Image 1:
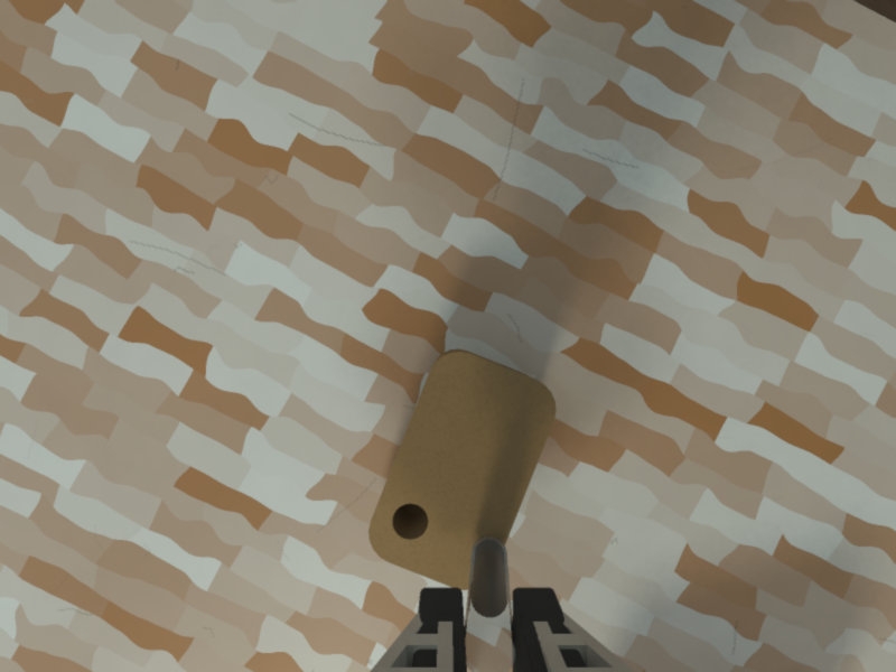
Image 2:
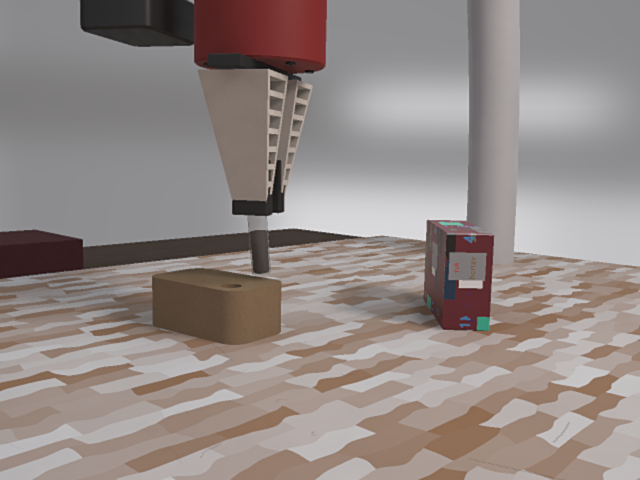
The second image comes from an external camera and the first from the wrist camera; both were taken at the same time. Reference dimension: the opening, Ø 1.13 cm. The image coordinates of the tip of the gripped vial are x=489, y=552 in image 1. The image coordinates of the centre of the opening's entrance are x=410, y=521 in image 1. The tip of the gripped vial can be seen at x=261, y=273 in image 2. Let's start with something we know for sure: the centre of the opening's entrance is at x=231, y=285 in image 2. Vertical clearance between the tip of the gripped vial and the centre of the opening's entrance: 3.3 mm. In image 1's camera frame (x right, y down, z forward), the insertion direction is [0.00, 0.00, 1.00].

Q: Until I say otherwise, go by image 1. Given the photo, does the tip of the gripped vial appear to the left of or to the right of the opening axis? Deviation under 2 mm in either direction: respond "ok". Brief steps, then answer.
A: Leading end at x=489, y=552, opening at x=410, y=521
Gap along the axis ≈ 3.3 mm
Pushed straight in, it lands at x=488, y=546
Its miss has a component of 77.9 px to the right
Scale that way ≈ 3.18 px/mm
Offset = 77.9 / 3.18 = 24.5 mm
Answer: right

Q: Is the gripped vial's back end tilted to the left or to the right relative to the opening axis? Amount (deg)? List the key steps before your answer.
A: Leading end at x=489, y=552
30 mm back along its center line: x=488, y=614
If it were straight, that would be at x=502, y=621
The difference has a component of 13.6 px to the left
At about 4.31 px/mm, that's 13.6 / 4.31 = 3.2 mm
Its back end leans asin(3.2 / 30) = 6° that way, so its leading end points to the right
Answer: 6 degrees left

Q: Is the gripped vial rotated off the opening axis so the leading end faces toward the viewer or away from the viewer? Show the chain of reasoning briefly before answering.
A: If it were straight, the gripped vial would be seen about 29° from end-on
It's seen about 25° from end-on
Its back end leans 29 - 25 = 4° toward the viewer, so its leading end points away from the viewer
Answer: away

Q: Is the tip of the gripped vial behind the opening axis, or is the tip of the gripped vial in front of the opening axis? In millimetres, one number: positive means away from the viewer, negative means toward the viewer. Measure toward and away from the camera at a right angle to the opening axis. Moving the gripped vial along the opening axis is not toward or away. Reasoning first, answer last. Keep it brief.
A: Image 1: leading end at x=489, y=552, opening at x=410, y=521
Image 2: leading end at x=261, y=273, opening at x=231, y=285
Let g be the gap along the axis, d the offset away from image 1's camera, and s the offset to the right in image 1
s ≈ 24.5 mm
In image 1 it looks 4.0 mm out along the axis: 0.42 g + 0.89 d - 0.19 s = 4.0
In image 2 it looks 7.0 mm out along the axis: 0.98 g - 0.07 d + 0.18 s = 7.0
Solving: g = 3.2 mm, d = 8.2 mm
Answer: 8.2
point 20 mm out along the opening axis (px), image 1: x=403, y=556
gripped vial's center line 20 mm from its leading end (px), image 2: x=258, y=238
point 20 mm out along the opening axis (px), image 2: x=231, y=248
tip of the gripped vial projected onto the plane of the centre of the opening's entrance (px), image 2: x=261, y=279

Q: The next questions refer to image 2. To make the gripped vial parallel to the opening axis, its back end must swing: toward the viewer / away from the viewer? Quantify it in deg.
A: 5 degrees away

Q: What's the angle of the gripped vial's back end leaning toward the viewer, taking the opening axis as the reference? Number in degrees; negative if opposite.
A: 5
